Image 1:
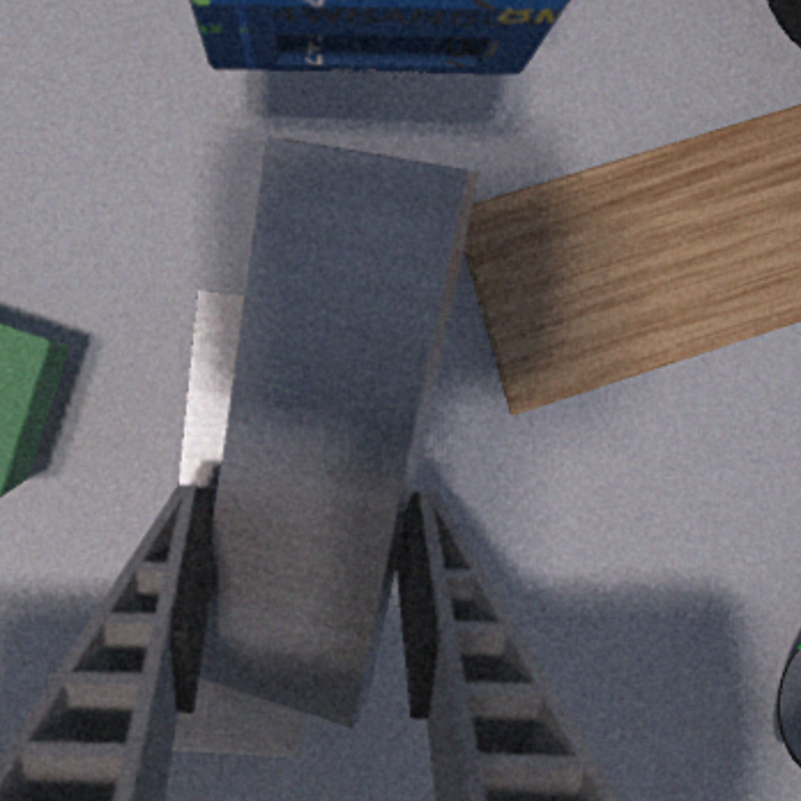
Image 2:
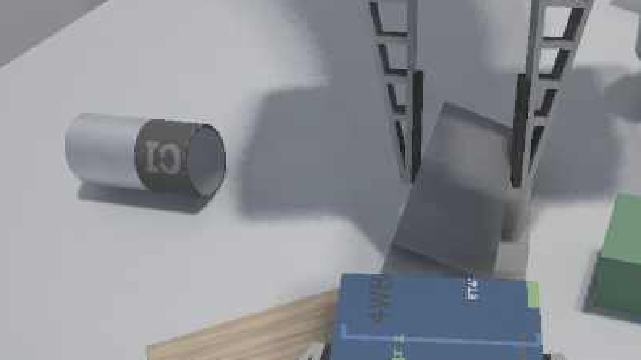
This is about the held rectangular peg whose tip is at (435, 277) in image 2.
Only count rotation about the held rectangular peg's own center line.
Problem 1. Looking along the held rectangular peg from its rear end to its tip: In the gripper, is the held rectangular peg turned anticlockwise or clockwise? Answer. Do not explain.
anticlockwise
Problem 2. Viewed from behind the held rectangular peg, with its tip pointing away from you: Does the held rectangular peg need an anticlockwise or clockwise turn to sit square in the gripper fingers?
clockwise
